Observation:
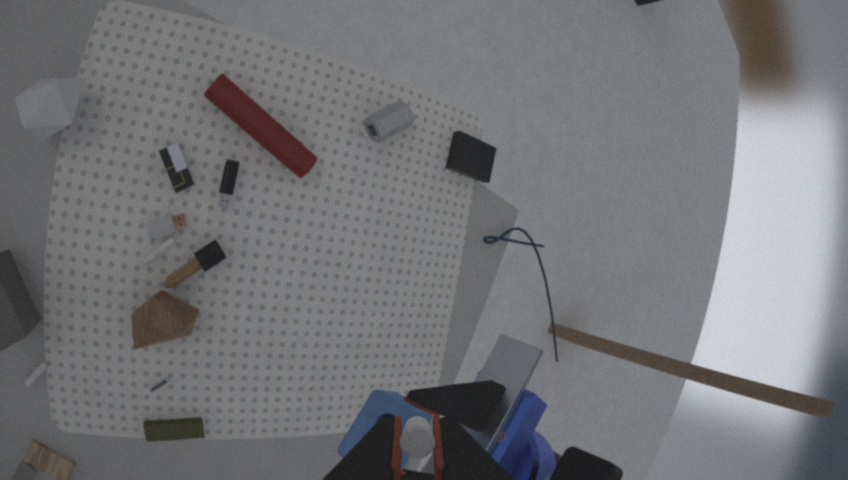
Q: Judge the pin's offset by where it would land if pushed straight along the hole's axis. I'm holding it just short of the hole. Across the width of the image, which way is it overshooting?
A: To the right.
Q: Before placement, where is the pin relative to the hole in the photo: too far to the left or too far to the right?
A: It's too far to the right.
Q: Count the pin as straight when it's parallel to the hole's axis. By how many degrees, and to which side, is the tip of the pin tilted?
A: 3° to the left
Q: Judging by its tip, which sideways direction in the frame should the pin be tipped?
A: Right
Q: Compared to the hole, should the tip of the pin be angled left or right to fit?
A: Right.
